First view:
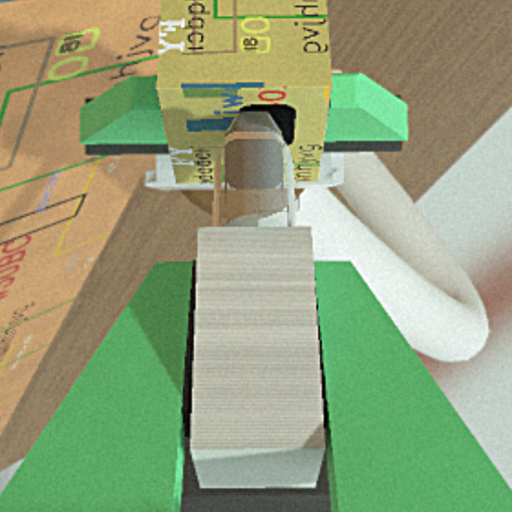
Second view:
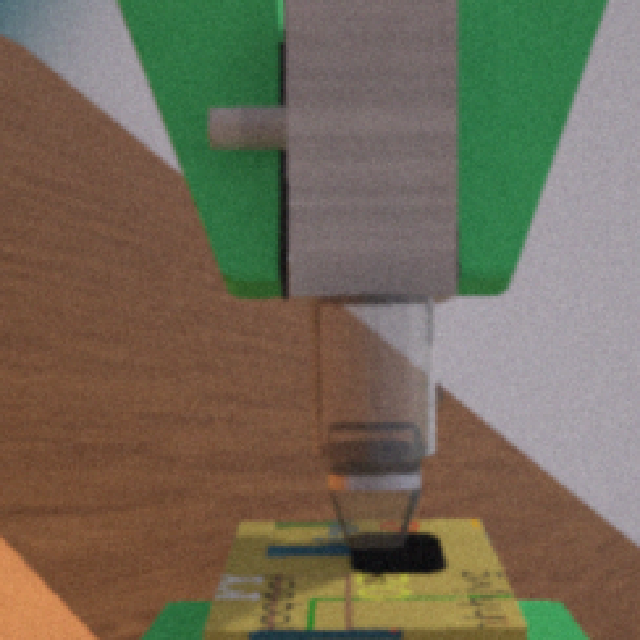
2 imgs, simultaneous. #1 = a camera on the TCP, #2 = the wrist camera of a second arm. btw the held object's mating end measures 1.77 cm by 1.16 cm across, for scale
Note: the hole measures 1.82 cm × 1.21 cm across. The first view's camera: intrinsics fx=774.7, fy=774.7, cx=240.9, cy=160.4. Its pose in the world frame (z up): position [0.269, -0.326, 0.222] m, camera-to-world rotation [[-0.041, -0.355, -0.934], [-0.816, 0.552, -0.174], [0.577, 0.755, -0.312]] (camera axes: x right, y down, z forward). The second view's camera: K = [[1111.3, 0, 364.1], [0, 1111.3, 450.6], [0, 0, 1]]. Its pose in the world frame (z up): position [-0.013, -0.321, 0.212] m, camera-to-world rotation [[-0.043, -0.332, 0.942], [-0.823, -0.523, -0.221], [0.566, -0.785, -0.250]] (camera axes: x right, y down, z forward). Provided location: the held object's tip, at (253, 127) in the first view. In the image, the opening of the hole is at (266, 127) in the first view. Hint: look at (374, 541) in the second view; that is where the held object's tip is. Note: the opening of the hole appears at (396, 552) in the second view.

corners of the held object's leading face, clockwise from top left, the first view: (235, 111), (270, 111), (269, 142), (237, 142)
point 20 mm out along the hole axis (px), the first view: (268, 213)
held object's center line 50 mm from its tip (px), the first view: (256, 357)
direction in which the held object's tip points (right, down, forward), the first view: [0.00, -0.82, 0.57]
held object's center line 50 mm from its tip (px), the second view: (370, 149)
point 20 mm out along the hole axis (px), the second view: (396, 399)
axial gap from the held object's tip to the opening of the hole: 1 mm
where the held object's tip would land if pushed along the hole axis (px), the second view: (374, 548)
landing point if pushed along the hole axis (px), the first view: (253, 123)
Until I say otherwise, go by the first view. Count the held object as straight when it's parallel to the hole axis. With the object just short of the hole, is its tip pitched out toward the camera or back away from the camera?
Back away from the camera
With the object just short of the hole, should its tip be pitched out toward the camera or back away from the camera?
Out toward the camera
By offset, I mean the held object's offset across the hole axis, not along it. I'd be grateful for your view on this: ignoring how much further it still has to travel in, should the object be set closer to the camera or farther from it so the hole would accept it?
farther
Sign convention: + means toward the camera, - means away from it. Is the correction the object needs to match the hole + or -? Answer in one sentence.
The correction is -.
